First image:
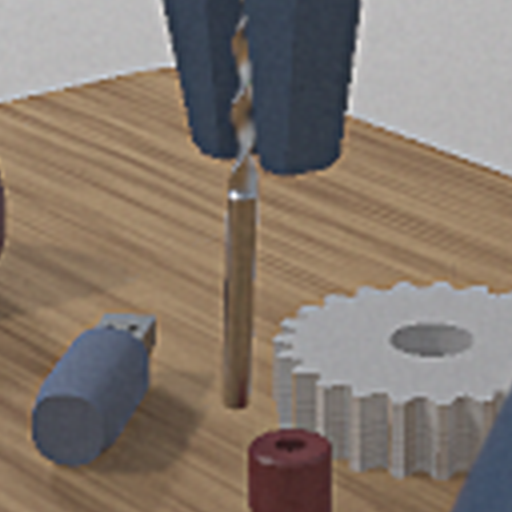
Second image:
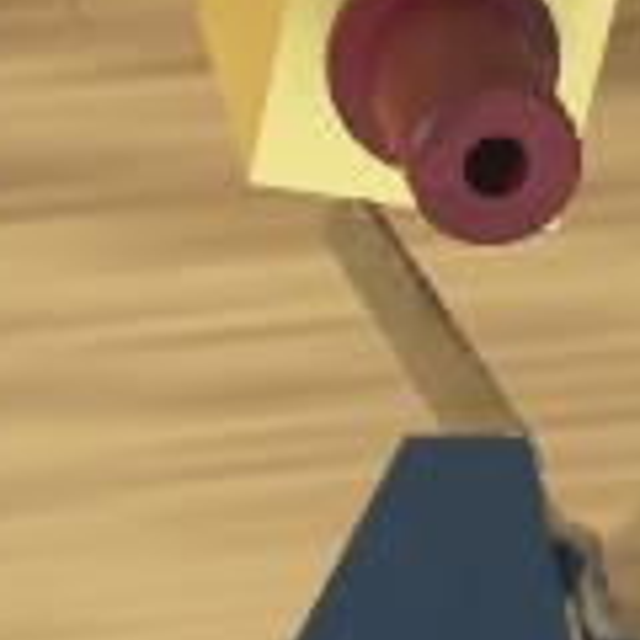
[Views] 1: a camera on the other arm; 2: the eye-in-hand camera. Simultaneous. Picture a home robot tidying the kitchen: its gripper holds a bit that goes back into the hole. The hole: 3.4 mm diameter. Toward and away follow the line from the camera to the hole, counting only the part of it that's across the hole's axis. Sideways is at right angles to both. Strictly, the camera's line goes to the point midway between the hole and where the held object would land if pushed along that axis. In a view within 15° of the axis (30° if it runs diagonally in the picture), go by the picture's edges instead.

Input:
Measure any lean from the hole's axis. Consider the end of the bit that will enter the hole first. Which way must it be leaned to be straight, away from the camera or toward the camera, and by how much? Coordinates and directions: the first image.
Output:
Toward the camera, 7°
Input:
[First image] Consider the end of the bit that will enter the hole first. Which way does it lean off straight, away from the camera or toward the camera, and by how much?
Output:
Away from the camera, 7°
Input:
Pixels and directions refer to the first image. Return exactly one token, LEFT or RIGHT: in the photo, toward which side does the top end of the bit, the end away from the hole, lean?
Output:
RIGHT
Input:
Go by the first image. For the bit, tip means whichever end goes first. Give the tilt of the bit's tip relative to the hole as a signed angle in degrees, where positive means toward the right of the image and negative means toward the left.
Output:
-2°
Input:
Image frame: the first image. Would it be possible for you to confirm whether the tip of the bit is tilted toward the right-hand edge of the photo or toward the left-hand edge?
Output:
It is tilted toward the left-hand edge.
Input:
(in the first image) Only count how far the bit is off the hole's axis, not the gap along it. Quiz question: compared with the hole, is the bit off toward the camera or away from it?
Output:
Away from it
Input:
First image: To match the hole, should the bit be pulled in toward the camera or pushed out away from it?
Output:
Pulled in
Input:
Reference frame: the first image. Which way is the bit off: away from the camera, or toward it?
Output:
away
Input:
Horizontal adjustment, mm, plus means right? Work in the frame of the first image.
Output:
6 mm
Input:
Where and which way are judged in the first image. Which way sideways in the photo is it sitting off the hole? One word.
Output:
left
